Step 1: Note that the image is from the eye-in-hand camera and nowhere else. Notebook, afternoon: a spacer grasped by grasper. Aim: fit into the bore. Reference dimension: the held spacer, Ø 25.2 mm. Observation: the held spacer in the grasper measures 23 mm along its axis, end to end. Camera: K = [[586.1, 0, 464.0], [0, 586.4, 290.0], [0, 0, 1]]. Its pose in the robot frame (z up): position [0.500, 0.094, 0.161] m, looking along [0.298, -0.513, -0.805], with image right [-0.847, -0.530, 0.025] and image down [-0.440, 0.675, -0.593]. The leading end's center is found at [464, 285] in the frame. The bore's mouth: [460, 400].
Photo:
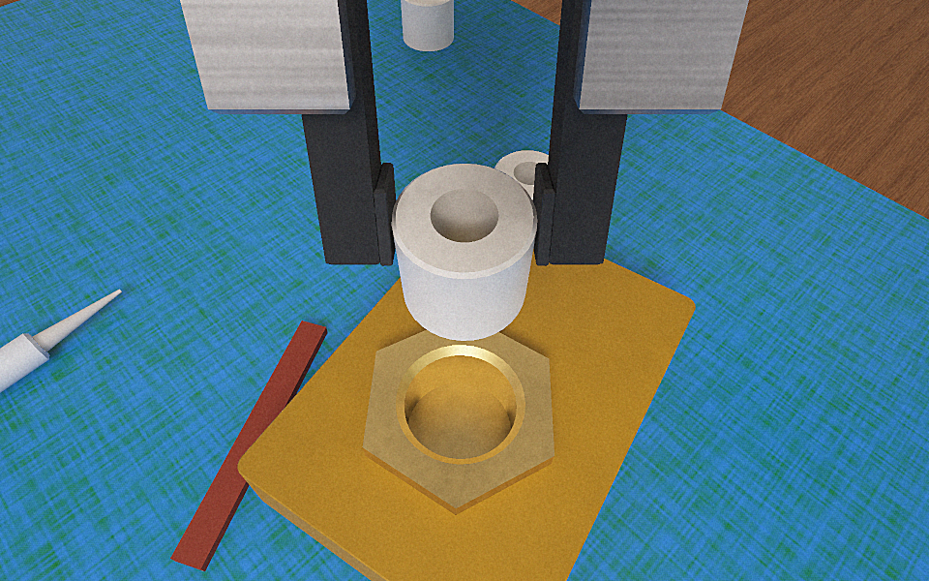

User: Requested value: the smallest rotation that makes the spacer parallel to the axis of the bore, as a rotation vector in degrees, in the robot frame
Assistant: [5, 2, 0]

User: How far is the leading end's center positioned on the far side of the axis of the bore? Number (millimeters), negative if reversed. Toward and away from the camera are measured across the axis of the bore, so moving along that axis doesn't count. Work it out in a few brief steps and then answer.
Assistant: Leading end at [464, 285], bore at [460, 400]
Gap along the axis ≈ 38.6 mm
Pushed straight in, it lands at [460, 375]
Its miss has a component of 25.4 px away from the camera
Scale that way ≈ 3.55 px/mm
Offset = 25.4 / 3.55 = 7.2 mm
So: 7.2

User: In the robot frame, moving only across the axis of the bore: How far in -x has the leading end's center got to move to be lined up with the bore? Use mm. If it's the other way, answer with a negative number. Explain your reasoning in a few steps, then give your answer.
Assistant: Move right ≈ 0.2 mm, along [-0.87, -0.50, 0.00]
Move away from the camera ≈ -7.2 mm, along [0.50, -0.87, 0.00]
x: 0.2 × -0.87 + -7.2 × 0.5 = -3.8 mm
So: 3.8

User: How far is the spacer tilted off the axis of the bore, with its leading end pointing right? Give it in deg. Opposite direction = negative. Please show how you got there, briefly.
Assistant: Leading end at [464, 285]
20 mm back along its center line: [464, 225]
If it were straight, that would be at [467, 218]
The difference has a component of 2.4 px left
At about 5.65 px/mm, that's 2.4 / 5.65 = 0.4 mm
Its top leans asin(0.4 / 20) = 1° that way, so its leading end points right
So: 1

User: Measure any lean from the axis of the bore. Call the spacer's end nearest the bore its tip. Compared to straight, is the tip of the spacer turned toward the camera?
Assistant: No

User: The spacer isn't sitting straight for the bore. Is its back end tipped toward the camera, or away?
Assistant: Toward

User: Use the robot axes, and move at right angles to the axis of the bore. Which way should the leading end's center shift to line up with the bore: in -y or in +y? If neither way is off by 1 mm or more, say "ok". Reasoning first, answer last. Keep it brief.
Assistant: Move right ≈ 0.2 mm, along [-0.87, -0.50, 0.00]
Move away from the camera ≈ -7.2 mm, along [0.50, -0.87, 0.00]
y: 0.2 × -0.5 + -7.2 × -0.87 = 6.2 mm
So: +y

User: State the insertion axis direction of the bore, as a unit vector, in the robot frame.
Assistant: [0.00, 0.00, -1.00]

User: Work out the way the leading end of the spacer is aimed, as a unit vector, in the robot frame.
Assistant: [0.03, -0.09, -1.00]

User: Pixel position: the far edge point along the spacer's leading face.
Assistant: [466, 236]

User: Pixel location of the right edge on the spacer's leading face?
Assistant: [525, 287]

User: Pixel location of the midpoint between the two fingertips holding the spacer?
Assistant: [464, 249]

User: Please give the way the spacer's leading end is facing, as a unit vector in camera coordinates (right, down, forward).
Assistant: [0.00, 0.52, 0.85]

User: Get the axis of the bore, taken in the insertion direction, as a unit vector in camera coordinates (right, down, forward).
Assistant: [-0.02, 0.59, 0.80]

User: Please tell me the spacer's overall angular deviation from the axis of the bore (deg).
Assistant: 5°
